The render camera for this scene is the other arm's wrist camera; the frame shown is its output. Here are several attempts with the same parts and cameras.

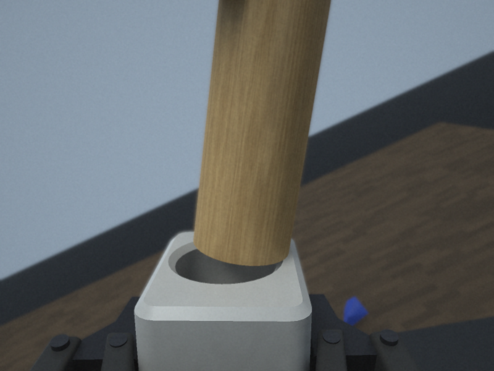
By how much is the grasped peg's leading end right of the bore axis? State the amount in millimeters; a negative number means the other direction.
5
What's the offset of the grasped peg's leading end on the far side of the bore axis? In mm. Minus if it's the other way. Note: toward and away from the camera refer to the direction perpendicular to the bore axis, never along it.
5
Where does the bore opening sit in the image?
(226, 257)
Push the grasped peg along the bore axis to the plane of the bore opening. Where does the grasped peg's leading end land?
(241, 250)

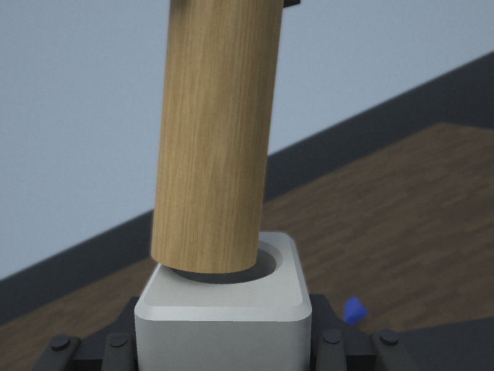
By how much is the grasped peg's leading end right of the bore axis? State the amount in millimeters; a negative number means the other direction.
-7
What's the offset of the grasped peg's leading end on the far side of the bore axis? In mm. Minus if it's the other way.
-5
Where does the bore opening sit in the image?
(226, 257)
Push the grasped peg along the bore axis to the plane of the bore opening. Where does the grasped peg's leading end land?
(204, 264)

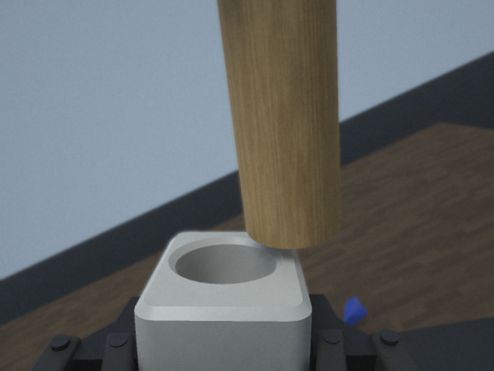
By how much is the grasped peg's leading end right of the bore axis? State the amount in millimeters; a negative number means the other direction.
21
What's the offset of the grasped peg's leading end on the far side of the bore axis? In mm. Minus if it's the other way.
10
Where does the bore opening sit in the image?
(226, 257)
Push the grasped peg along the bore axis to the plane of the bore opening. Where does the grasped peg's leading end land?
(292, 245)

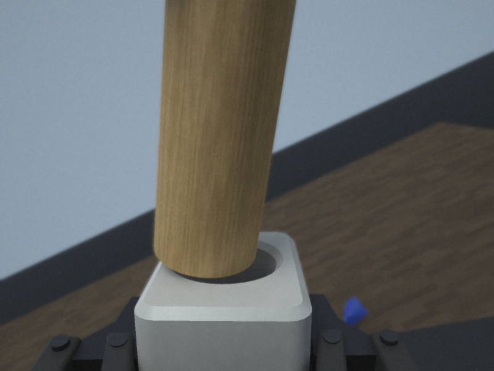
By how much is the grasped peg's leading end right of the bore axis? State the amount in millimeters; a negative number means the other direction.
-6
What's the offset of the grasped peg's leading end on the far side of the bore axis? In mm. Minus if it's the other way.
-1
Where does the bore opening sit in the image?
(226, 257)
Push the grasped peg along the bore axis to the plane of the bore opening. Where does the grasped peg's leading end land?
(206, 259)

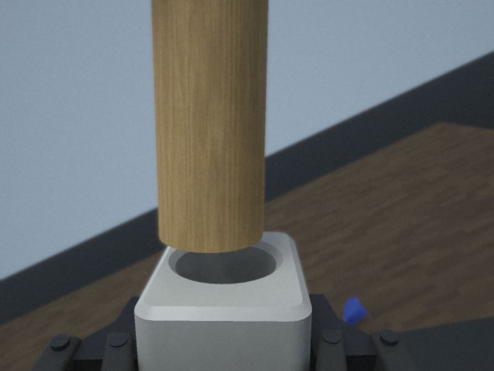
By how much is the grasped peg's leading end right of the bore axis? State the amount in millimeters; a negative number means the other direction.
-4
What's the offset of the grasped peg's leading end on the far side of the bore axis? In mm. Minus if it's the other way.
-2
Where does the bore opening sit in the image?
(226, 257)
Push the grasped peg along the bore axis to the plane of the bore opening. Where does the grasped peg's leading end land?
(212, 259)

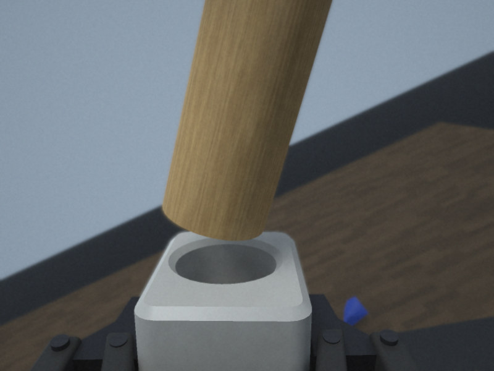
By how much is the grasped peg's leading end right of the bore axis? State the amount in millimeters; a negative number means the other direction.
-3
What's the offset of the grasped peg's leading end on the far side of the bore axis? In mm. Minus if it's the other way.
-2
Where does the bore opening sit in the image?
(226, 257)
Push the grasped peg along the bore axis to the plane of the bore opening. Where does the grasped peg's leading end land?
(215, 259)

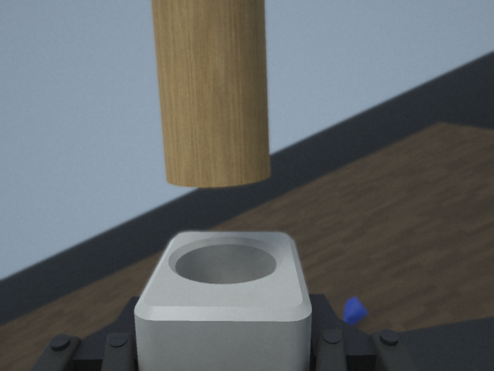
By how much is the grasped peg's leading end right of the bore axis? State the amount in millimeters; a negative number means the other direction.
-2
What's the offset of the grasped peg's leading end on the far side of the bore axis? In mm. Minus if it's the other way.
2
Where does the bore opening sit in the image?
(226, 257)
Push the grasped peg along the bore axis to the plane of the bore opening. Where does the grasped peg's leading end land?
(220, 255)

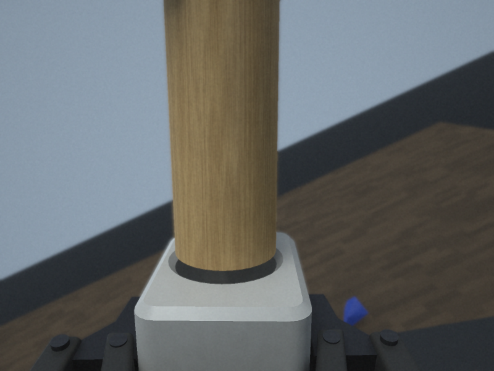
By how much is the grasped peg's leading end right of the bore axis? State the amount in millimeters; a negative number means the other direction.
0
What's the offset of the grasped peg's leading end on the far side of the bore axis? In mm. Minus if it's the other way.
0
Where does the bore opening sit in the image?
(226, 257)
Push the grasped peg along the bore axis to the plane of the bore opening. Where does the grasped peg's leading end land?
(226, 257)
